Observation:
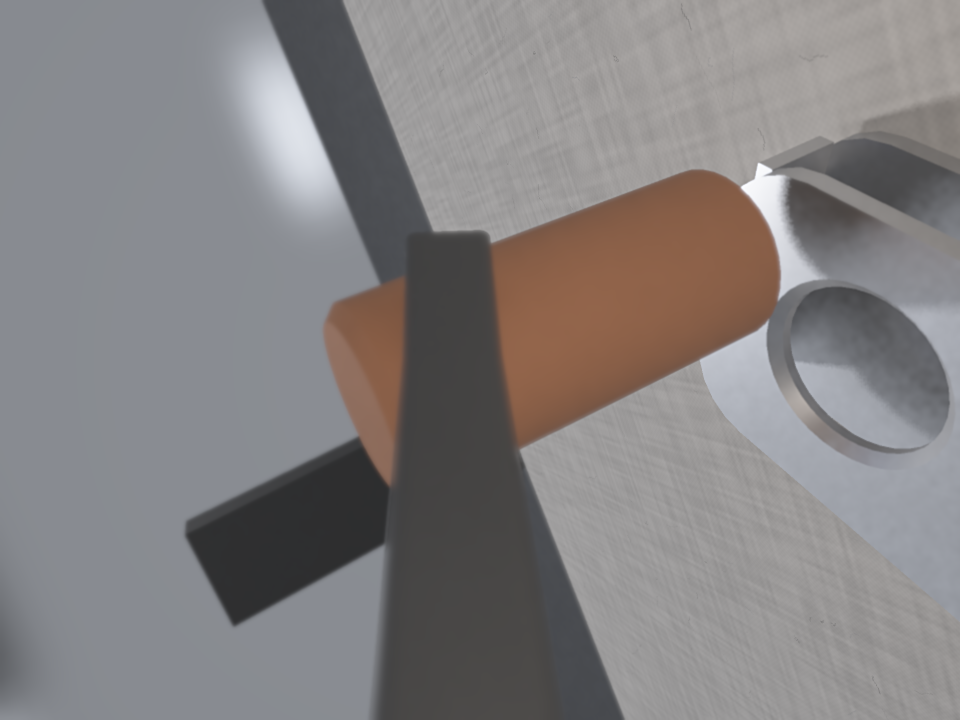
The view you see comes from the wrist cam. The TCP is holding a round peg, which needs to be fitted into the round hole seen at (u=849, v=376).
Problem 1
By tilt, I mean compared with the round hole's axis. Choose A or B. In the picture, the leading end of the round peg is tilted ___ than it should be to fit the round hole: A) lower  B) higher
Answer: A

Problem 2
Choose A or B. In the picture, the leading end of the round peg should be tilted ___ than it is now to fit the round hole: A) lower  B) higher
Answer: B

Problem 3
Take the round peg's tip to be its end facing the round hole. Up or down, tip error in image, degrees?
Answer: Down 2°

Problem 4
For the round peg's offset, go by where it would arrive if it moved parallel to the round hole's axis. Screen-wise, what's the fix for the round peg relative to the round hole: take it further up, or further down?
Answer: Take it further down on the screen.

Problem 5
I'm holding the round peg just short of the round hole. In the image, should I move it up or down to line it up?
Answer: down

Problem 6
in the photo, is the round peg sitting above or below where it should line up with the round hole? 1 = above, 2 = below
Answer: 1

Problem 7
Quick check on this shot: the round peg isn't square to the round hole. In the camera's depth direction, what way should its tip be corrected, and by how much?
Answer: Toward the camera, 3°

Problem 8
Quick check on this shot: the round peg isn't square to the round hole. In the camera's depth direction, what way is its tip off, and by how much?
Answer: Away from the camera, 3°
